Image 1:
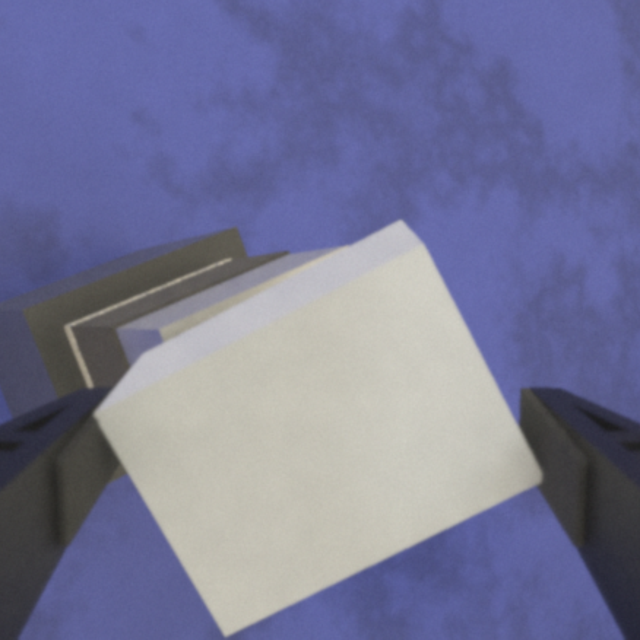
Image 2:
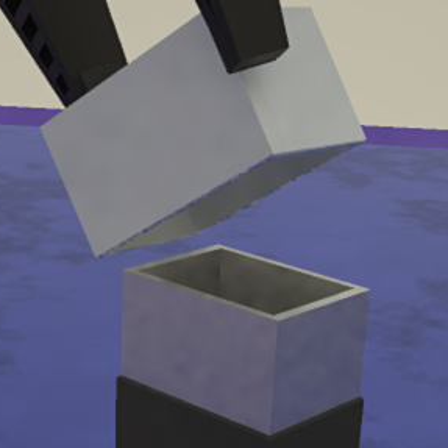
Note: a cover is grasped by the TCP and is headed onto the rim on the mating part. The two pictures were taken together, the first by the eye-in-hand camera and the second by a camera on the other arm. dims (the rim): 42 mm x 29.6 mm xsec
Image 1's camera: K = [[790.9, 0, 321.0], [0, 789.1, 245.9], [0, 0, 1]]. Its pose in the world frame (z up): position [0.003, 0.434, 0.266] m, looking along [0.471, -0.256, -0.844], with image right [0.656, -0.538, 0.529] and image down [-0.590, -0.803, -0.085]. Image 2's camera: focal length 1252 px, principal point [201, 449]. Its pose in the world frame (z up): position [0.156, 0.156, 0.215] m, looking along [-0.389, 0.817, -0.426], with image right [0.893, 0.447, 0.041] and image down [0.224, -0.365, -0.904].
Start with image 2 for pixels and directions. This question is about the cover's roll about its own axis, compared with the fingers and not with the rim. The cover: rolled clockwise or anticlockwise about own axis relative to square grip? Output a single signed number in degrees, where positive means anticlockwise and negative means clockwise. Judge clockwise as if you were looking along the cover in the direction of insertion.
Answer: 28
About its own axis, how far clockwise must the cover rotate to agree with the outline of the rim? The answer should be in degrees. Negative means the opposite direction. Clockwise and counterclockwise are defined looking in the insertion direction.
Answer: 9
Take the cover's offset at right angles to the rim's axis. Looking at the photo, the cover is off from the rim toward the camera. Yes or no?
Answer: No
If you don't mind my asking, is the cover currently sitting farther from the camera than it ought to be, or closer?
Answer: farther
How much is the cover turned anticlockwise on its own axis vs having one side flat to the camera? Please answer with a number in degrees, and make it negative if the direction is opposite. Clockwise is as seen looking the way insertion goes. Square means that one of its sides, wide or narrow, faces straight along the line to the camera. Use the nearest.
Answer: -33
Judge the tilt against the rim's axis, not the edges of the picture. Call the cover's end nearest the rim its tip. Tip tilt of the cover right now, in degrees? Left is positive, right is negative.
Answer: -26°
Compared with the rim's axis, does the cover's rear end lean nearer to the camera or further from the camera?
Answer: Further
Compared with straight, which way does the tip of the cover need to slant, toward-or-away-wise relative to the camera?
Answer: Away from the camera
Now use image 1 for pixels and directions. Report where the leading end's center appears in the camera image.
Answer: [320, 379]
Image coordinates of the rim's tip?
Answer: [288, 358]
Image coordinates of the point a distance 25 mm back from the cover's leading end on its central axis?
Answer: [320, 436]
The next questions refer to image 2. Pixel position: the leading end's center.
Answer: [230, 200]
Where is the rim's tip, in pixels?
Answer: [245, 279]
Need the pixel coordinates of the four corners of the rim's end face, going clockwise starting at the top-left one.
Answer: [122, 269], [218, 244], [370, 289], [277, 320]
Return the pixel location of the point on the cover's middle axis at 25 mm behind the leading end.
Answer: [182, 85]
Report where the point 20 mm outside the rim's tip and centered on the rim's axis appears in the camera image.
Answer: [250, 182]
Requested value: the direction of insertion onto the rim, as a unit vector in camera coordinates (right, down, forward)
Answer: [-0.04, 0.90, 0.43]
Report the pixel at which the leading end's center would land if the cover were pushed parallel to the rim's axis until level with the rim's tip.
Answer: [226, 276]
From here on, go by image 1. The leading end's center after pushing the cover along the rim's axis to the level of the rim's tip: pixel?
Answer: [274, 374]
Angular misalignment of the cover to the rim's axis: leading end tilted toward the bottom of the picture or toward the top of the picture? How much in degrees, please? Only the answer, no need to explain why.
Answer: Up, 17 deg
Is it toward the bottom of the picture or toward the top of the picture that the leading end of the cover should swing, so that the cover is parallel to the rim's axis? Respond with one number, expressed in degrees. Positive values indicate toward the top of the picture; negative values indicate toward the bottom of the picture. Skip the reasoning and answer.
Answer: -17
